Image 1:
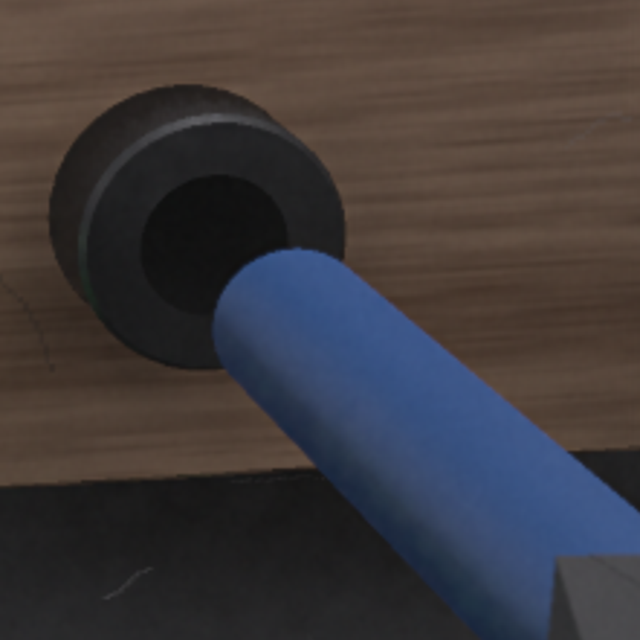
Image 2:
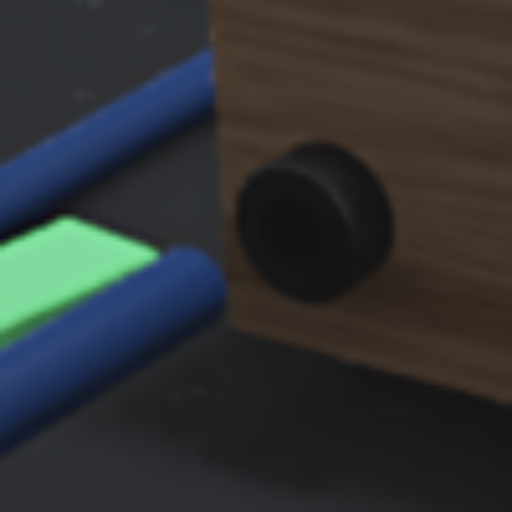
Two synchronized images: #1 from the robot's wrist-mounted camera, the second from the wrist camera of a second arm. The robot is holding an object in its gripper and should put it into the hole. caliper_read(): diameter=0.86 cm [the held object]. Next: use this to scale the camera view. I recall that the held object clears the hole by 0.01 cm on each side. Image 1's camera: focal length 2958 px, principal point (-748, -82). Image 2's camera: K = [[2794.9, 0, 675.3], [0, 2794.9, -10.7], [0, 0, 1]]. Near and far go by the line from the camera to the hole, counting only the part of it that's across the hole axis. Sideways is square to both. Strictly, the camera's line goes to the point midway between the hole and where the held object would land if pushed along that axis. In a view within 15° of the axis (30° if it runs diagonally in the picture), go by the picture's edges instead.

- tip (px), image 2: (193, 287)
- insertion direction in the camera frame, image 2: [0.47, -0.31, 0.83]
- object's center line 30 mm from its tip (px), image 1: (523, 543)
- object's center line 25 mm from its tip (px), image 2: (26, 387)
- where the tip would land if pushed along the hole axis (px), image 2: (287, 227)
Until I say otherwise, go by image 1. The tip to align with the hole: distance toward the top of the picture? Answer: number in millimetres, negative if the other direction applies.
-0.8
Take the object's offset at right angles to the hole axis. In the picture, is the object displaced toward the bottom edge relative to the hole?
No
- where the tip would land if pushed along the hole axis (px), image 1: (199, 233)
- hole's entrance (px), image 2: (294, 235)
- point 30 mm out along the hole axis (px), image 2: (111, 353)
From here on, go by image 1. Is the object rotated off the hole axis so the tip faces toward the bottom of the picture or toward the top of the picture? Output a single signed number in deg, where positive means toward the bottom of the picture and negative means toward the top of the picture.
+1
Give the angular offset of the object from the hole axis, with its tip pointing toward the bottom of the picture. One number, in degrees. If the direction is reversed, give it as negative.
+1
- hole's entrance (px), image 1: (214, 245)
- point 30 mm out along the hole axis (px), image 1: (404, 436)
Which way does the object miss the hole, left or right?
left
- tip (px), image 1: (292, 325)
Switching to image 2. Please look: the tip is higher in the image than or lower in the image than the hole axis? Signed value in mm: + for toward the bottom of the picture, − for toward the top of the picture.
-1.2
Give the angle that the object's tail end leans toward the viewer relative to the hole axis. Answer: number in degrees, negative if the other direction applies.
+1
